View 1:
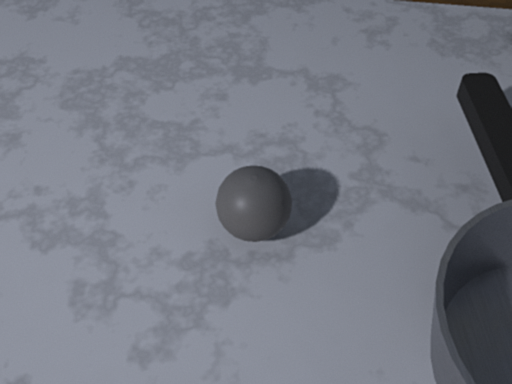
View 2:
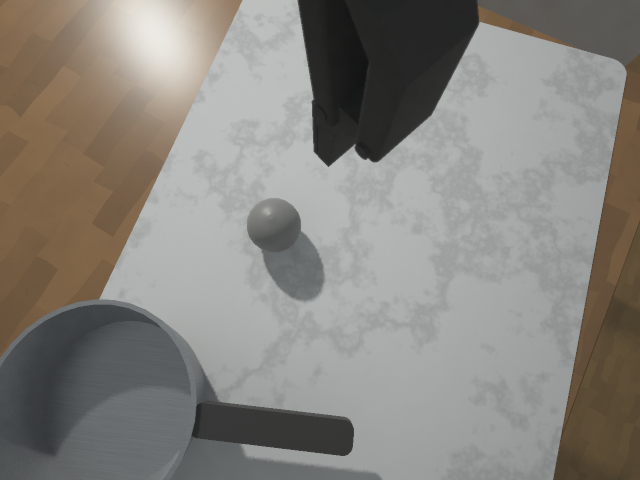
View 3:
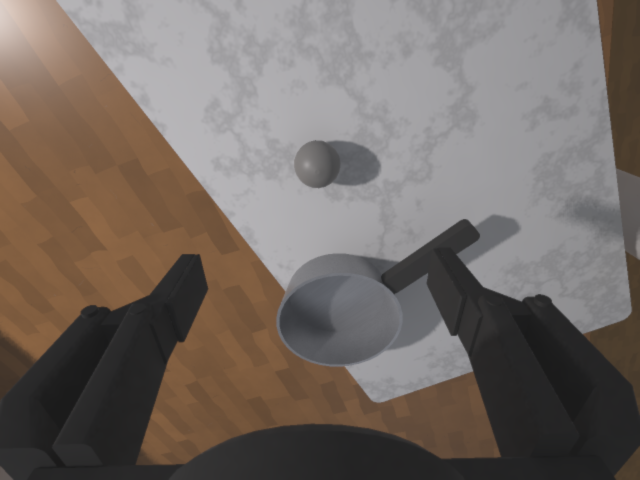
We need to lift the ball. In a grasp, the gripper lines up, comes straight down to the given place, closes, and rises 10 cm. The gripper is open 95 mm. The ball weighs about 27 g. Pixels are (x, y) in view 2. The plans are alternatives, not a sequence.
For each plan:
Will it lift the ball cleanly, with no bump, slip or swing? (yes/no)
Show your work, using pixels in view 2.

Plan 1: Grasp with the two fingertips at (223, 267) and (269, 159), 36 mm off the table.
Way in: clear.
The fingers overlap it by 4 mm from their tips.
They meet a corner or a slope.
That's too steep for friction to hold.
Answer: no

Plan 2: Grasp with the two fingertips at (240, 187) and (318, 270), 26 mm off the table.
Way in: clear.
The fingers overlap it by 18 mm from their tips.
Width at the pads: 43 mm
Once gripped, the pads press on it about 10° from head-on.
Weight: about 27 g
Center of mass: (274, 225), 1 mm horizontally from the middle of where it's gripped
The pads can hold that.
Answer: yes

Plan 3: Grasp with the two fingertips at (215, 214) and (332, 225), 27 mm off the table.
Way in: clear.
The fingers overlap it by 18 mm from their tips.
Width at the pads: 42 mm
Once gripped, the pads press on it about 10° from head-on.
Weight: about 27 g
Center of mass: (274, 225), 3 mm horizontally from the middle of where it's gripped
The pads can hold that.
Answer: yes
